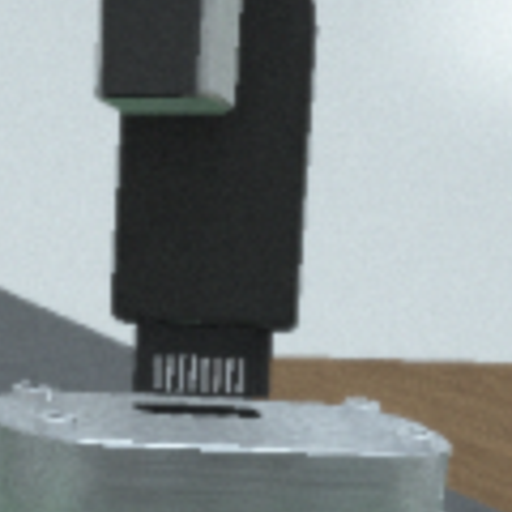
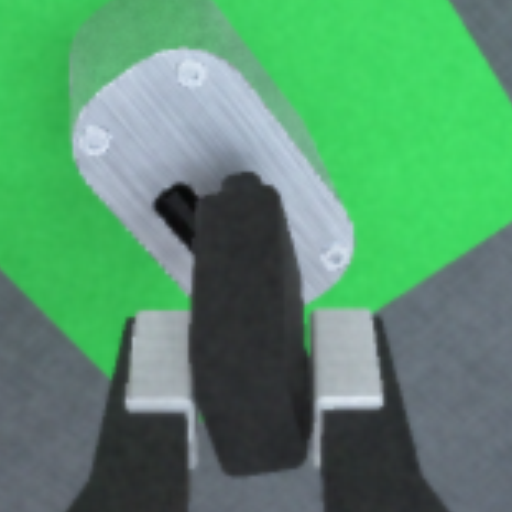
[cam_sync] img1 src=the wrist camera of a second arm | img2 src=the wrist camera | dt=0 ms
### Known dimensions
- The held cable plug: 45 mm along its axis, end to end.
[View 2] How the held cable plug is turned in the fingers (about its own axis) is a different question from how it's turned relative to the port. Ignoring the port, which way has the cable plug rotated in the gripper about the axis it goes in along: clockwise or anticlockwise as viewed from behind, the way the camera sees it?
anticlockwise

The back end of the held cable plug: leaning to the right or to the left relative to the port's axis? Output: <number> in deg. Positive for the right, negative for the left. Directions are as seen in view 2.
-10

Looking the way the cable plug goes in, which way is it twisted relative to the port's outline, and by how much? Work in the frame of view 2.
Clockwise, 20°

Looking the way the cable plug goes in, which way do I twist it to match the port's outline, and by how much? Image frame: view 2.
Counterclockwise, 20°

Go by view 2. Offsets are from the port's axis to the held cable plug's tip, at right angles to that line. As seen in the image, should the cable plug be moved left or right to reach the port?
Left

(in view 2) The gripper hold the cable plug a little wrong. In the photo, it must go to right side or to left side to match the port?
Left side

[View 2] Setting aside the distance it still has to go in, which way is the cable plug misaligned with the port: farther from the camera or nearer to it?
Nearer

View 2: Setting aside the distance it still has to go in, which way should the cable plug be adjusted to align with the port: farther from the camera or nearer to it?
Farther

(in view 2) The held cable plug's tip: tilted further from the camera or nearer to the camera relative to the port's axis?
Nearer

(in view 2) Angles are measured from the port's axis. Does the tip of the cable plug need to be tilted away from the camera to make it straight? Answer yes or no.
yes
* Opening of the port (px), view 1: (197, 410)
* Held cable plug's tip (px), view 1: (200, 396)
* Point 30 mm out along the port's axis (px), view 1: (224, 132)
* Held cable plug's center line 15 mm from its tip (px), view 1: (209, 253)
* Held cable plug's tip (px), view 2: (249, 212)
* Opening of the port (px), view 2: (193, 223)
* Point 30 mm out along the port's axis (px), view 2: (220, 338)
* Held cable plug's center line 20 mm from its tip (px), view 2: (250, 296)
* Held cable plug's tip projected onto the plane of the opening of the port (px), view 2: (246, 202)
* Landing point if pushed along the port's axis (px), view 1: (197, 424)
